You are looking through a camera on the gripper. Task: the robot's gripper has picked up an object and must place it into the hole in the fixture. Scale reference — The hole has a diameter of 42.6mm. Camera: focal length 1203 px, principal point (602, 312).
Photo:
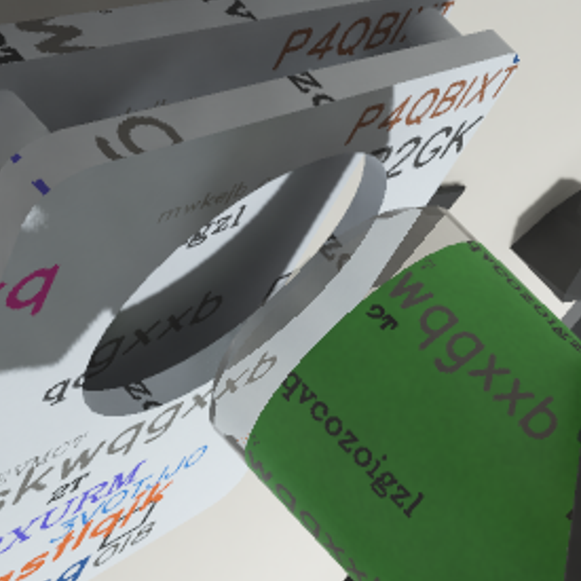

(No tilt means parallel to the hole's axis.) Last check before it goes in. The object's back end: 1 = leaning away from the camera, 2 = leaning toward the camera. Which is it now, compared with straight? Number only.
2

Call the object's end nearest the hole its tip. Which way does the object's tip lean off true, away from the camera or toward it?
Away

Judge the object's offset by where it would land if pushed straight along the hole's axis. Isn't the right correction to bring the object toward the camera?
No

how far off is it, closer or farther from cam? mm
closer, 4.7 mm

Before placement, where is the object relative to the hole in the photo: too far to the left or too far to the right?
It's too far to the right.

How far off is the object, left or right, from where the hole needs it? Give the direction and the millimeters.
4.9 mm right

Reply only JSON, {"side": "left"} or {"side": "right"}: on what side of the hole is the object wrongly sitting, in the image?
{"side": "right"}
